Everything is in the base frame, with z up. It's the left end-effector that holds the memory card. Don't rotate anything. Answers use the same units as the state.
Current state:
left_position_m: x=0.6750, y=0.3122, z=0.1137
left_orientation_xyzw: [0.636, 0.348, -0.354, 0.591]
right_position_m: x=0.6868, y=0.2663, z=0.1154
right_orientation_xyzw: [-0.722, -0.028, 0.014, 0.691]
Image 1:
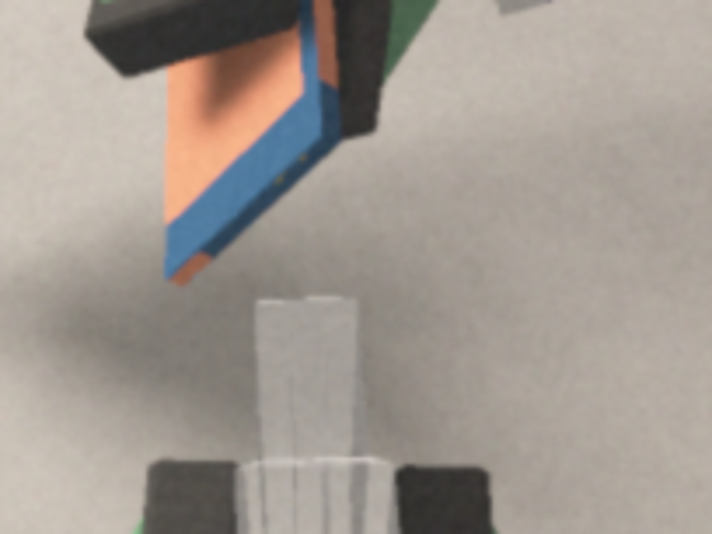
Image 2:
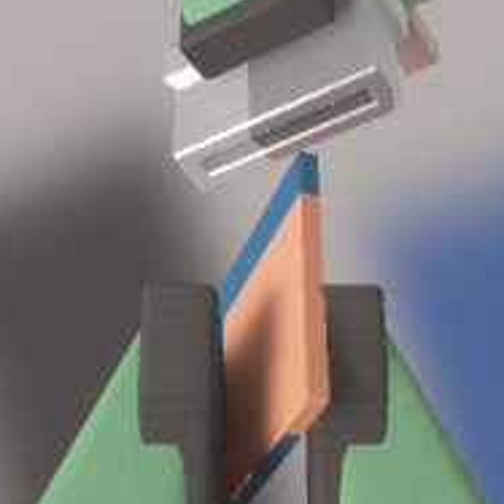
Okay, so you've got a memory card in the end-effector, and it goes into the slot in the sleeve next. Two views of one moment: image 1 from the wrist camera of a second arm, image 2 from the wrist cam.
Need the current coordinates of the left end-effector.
x=0.6750, y=0.3122, z=0.1137
